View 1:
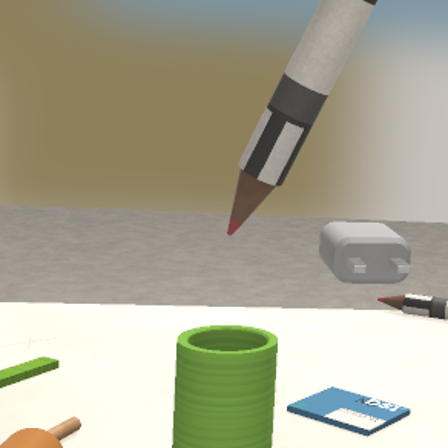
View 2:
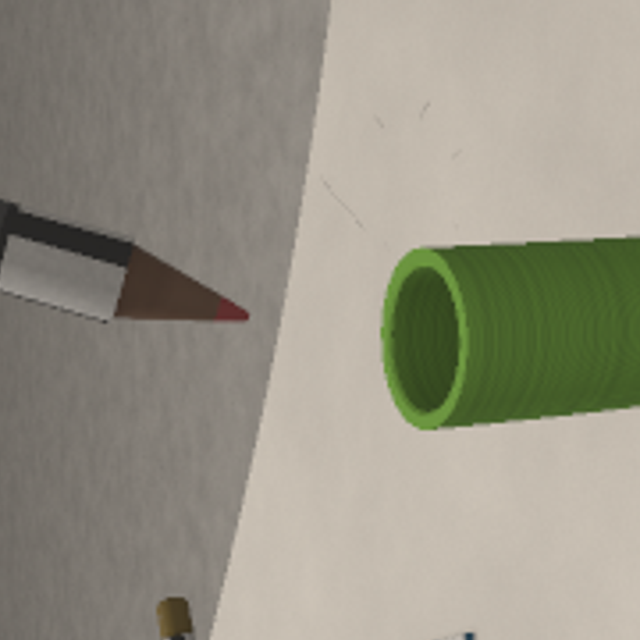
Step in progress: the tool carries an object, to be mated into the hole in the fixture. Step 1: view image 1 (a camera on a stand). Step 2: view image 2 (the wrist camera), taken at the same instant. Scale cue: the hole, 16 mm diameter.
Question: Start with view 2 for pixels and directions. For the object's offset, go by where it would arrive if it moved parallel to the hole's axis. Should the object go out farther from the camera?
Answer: Yes
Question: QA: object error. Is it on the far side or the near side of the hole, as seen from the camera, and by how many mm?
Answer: Near side, 3 mm
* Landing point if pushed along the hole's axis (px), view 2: (433, 307)
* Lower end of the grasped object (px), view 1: (229, 234)
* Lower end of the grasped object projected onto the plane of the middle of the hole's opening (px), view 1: (223, 345)
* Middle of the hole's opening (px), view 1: (228, 338)
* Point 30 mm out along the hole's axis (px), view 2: (171, 353)
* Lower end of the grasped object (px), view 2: (248, 317)
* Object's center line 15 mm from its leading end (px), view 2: (111, 277)
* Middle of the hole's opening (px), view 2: (421, 339)
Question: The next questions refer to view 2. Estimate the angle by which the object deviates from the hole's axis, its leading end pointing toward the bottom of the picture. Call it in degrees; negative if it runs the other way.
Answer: 18
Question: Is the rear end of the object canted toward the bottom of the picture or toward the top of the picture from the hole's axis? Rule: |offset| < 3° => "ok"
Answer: Up
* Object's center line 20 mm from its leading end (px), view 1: (274, 145)
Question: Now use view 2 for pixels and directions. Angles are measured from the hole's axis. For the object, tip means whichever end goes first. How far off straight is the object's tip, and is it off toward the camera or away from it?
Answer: 16°, toward the camera
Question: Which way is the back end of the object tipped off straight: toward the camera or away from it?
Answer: The back end is tipped away from the camera.
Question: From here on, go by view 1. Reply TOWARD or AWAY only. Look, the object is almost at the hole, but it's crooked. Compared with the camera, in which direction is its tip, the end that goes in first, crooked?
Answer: AWAY
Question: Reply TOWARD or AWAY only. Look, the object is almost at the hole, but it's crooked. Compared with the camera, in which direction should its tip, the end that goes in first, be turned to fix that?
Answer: TOWARD
